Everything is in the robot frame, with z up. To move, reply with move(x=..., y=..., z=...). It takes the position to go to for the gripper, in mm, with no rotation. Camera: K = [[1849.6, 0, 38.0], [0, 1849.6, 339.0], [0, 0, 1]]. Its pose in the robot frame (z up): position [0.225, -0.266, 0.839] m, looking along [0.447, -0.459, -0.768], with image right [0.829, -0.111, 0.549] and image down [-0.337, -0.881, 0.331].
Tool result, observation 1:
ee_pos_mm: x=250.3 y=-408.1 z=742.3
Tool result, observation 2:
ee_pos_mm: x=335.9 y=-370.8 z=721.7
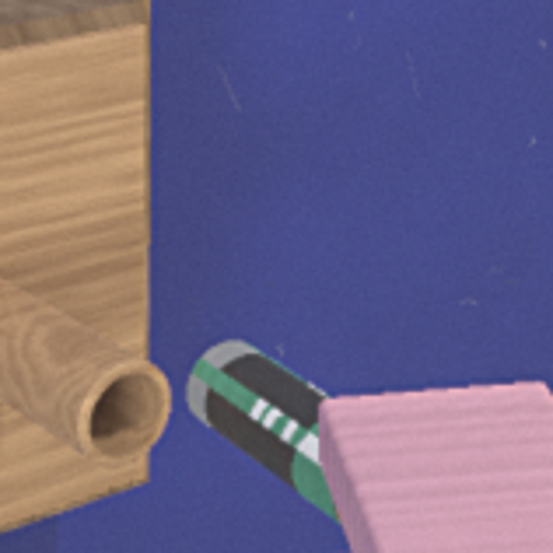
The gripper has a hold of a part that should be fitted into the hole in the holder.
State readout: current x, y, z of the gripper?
x=335.9 y=-370.8 z=721.7

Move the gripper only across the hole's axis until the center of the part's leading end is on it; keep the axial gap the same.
move(x=326.7, y=-374.7, z=721.7)
